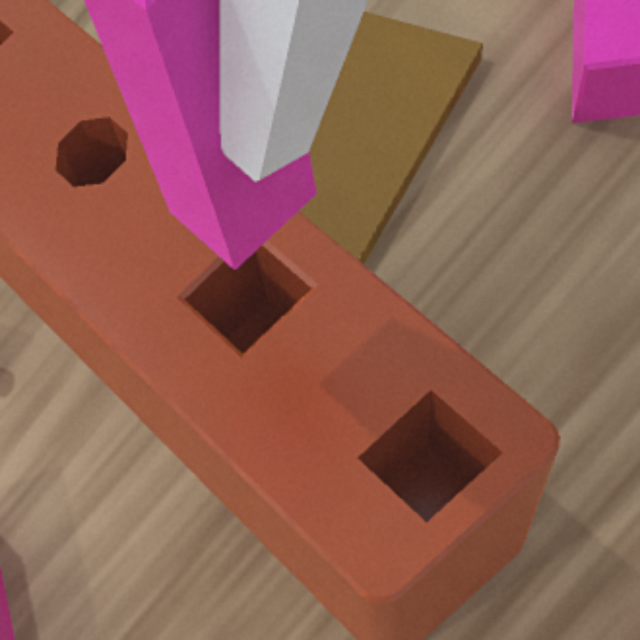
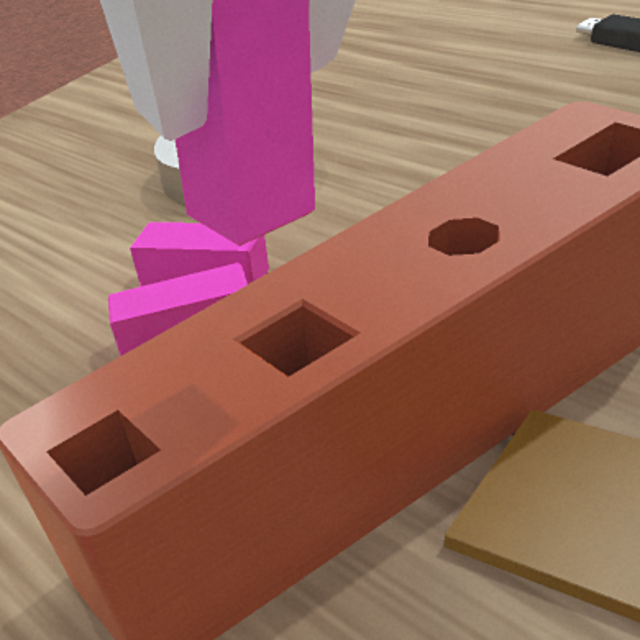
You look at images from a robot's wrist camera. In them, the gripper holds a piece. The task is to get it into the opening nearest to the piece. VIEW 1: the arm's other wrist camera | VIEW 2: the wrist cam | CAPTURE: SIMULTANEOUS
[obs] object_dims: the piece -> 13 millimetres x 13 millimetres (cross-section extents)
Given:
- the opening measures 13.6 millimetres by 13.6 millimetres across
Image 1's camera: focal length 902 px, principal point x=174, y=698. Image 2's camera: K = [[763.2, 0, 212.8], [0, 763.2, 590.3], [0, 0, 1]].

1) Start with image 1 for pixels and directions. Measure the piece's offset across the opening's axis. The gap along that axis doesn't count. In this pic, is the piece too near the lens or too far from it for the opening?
Too near
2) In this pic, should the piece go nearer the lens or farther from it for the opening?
Farther
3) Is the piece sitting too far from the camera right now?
No
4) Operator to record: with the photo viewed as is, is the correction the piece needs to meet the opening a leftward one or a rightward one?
Leftward
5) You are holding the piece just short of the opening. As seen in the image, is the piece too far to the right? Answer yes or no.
Yes
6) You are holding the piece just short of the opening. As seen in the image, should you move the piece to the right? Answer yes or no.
No
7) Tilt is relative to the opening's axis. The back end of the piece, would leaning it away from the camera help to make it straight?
No
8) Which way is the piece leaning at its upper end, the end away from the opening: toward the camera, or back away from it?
Back away from it
